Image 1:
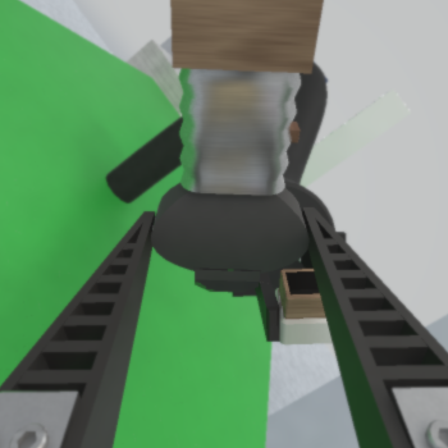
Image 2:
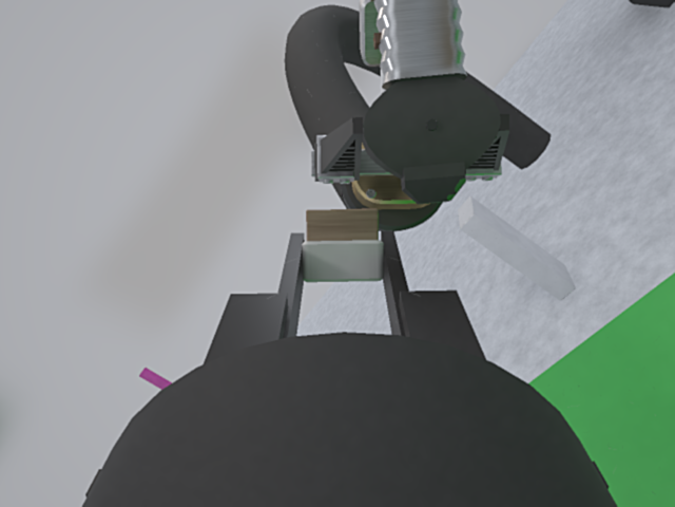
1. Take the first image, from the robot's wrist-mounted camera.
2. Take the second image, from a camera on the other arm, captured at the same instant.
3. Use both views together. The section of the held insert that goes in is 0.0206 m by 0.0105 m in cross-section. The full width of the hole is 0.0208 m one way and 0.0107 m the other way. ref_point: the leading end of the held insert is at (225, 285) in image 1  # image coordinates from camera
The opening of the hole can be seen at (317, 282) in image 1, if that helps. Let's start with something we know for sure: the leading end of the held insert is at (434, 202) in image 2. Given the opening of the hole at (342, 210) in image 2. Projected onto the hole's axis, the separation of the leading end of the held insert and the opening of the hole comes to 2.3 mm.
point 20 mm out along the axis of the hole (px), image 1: (324, 238)
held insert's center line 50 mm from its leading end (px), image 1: (234, 156)
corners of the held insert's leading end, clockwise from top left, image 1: (210, 279), (241, 280), (241, 292), (209, 291)
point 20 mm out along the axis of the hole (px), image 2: (341, 152)
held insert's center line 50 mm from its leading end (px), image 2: (422, 58)
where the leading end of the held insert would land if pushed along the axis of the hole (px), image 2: (434, 209)
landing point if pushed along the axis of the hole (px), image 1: (225, 290)
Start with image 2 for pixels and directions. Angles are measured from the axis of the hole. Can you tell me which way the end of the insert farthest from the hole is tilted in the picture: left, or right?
Left
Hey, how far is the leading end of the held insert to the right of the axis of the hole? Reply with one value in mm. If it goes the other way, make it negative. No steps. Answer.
31.9
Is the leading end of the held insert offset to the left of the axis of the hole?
no
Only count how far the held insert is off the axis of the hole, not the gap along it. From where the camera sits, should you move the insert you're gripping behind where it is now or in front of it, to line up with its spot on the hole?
In front
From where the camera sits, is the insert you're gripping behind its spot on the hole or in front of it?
Behind
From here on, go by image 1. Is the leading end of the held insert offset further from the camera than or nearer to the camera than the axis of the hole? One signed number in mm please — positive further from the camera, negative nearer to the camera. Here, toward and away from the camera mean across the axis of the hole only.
-8.1
